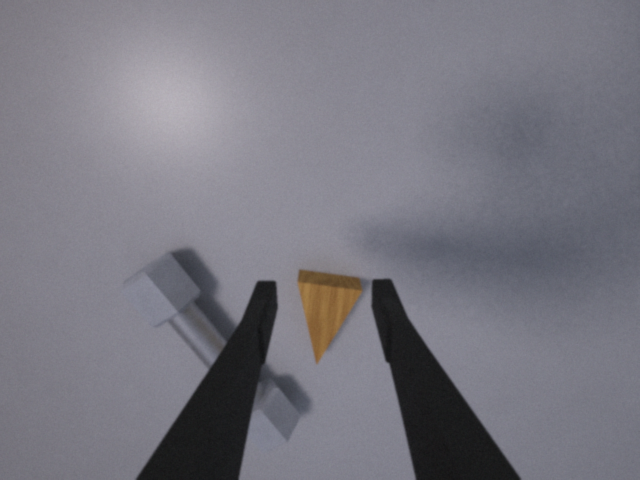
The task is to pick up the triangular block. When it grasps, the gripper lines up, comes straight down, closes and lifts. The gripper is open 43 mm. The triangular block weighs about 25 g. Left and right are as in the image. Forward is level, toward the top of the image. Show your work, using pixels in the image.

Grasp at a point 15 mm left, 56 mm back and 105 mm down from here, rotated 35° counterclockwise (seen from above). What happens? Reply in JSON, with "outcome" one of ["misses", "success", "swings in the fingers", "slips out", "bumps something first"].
Open fingertips: [282, 312] and [326, 282]
Their height above the table: 16 mm
Way in: a finger hits the triangular block at [326, 285].
Answer: {"outcome": "bumps something first"}
